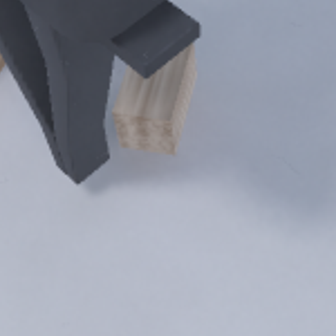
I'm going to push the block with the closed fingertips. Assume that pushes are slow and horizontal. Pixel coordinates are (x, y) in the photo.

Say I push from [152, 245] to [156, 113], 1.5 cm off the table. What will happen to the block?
It slides along with almost no turn.
